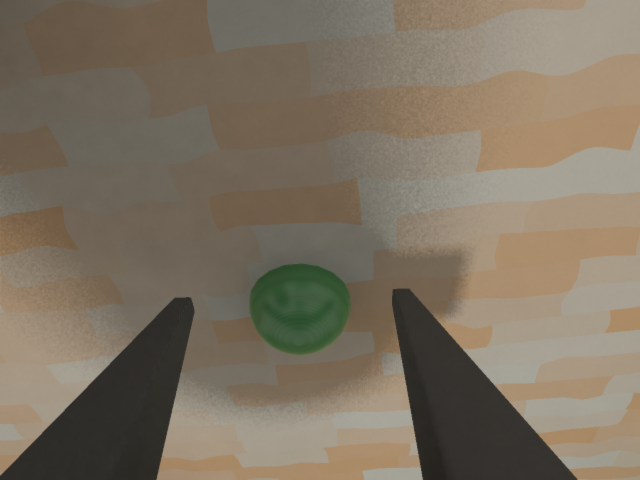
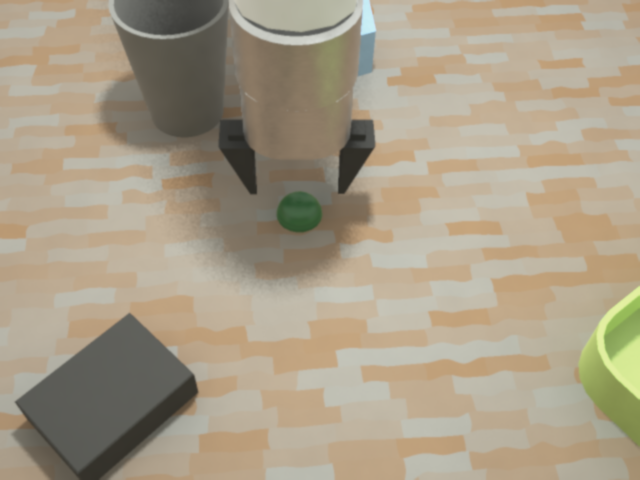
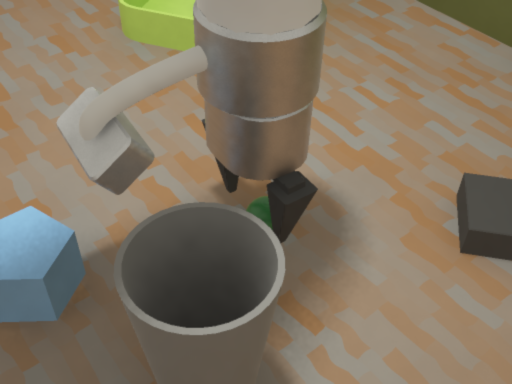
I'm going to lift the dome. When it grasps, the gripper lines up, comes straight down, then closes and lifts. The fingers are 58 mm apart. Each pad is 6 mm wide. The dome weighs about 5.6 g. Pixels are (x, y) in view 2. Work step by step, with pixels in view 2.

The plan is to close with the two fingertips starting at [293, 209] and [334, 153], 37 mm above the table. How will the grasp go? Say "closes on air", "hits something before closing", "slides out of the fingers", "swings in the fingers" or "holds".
Way in: clear.
Between the pads: nothing. They close 21 mm short of it.
Answer: closes on air
